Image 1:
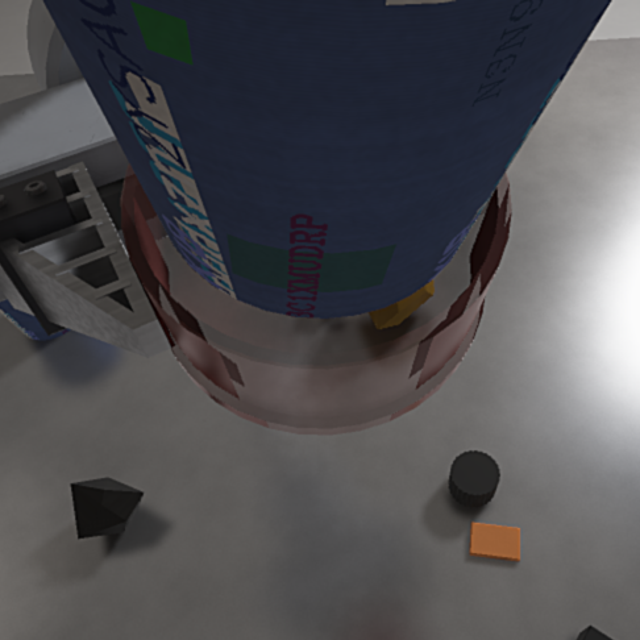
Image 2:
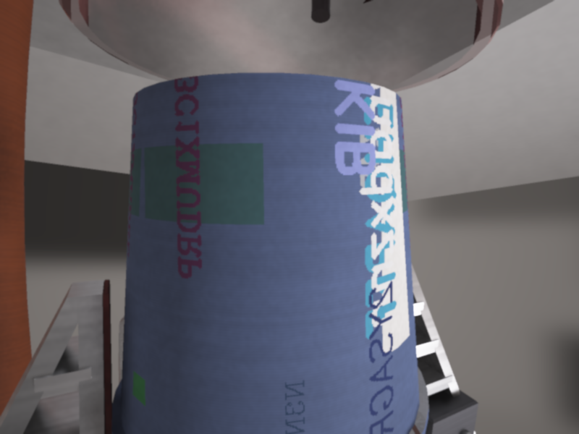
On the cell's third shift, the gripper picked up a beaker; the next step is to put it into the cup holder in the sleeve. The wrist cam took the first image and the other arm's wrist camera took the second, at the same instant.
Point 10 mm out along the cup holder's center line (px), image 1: [315, 142]

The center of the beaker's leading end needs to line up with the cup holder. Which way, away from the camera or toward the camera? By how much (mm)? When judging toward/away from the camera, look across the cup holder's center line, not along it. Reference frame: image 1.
Away, 4.8 mm

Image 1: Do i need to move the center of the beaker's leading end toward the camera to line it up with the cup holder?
No
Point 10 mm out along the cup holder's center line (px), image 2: [280, 116]
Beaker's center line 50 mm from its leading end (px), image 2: [273, 358]
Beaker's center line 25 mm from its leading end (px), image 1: [322, 16]
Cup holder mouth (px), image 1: [317, 188]
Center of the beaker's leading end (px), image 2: [270, 110]
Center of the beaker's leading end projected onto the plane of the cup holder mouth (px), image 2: [272, 64]
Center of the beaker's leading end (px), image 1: [317, 177]
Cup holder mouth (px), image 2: [283, 56]
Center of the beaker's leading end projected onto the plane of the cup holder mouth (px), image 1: [318, 213]
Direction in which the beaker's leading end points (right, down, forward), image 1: [-0.07, 0.36, 0.93]
